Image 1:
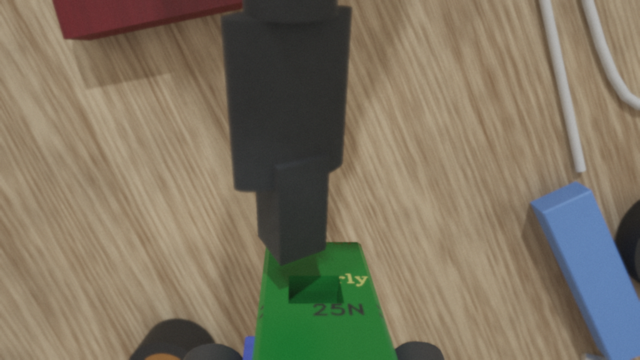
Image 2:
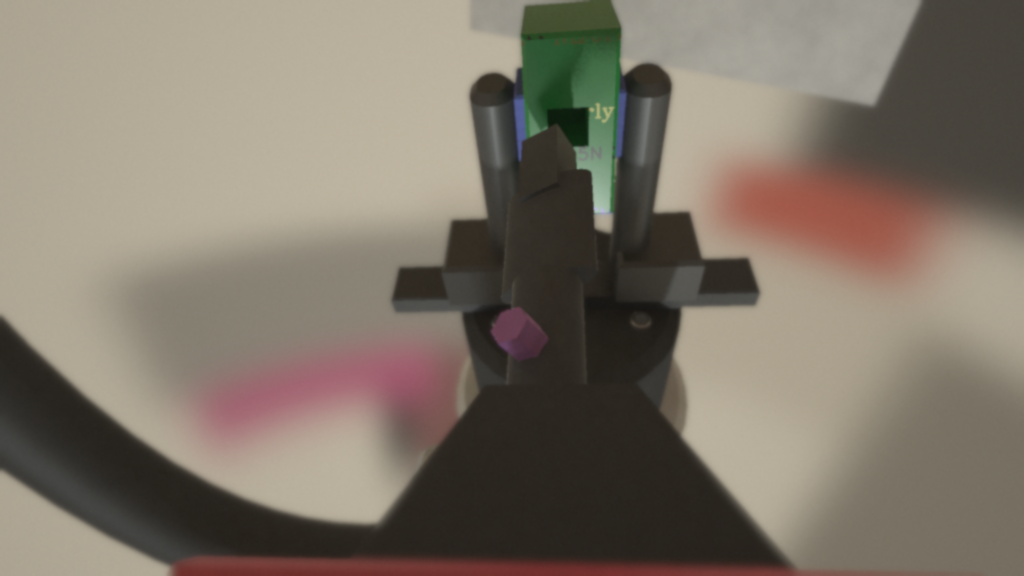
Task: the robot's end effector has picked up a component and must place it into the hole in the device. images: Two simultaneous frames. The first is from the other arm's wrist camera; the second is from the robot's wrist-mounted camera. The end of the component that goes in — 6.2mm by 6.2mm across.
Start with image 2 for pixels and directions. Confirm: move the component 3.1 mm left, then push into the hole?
No. That move goes the wrong way. Swing the component's back end 13 degrees to the near side, pivoting on its tip. Turn it 28 degrees clockwise, as seen from its back end. Shift the component 3.1 mm right. Then slide it straight in.
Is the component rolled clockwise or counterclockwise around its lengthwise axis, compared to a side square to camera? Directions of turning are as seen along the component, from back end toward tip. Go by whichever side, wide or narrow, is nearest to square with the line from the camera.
Counterclockwise
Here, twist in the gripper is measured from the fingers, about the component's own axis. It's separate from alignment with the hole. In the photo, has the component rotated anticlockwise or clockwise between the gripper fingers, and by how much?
It has rotated 28° anticlockwise between the fingers.
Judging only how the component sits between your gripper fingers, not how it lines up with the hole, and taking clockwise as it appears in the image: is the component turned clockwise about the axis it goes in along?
No
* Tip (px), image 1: (291, 244)
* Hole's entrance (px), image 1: (315, 288)
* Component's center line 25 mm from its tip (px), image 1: (290, 40)
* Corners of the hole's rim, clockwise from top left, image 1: (288, 275), (338, 275), (344, 303), (288, 303)
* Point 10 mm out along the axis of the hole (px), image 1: (317, 216)
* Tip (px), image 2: (549, 145)
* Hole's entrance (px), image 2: (568, 128)
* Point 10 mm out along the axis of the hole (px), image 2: (570, 155)
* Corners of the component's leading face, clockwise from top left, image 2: (521, 140), (557, 122), (576, 151), (542, 167)
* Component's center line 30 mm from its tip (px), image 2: (547, 301)
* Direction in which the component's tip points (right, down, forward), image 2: [0.06, -0.79, 0.61]
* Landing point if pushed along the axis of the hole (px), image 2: (549, 129)
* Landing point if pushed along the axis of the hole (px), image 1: (290, 289)
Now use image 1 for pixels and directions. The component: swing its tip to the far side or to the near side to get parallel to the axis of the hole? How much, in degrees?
Near side, 13 degrees
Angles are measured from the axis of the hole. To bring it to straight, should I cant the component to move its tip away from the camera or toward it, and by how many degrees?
Tip toward the camera, 13°
